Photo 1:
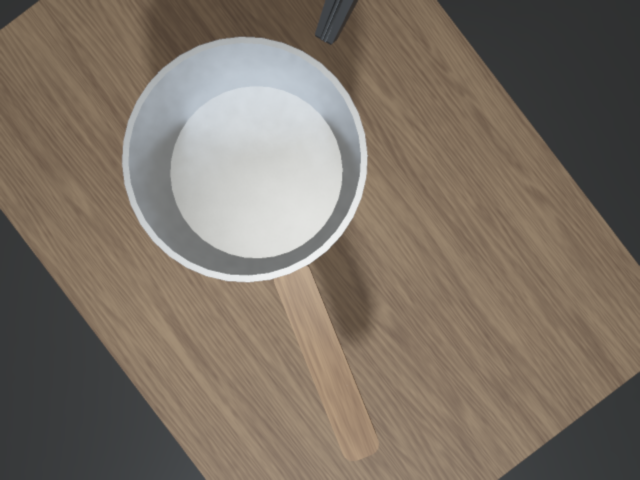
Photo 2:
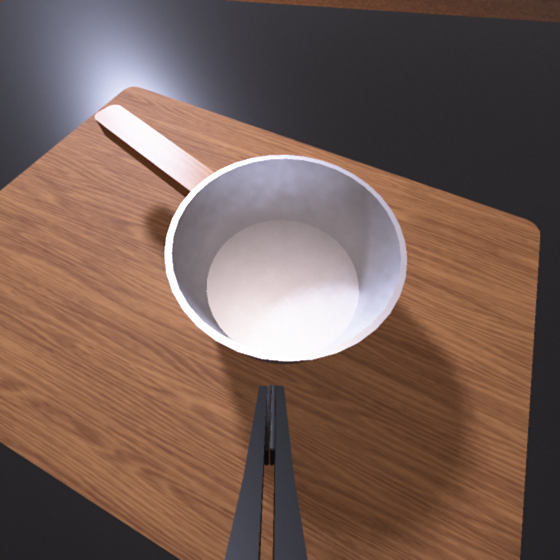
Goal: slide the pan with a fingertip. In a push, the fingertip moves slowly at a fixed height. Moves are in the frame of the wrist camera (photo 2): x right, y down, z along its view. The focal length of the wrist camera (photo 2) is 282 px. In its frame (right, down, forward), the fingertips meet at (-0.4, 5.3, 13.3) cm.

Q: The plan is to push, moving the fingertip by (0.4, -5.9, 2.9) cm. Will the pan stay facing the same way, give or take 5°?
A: Yes.
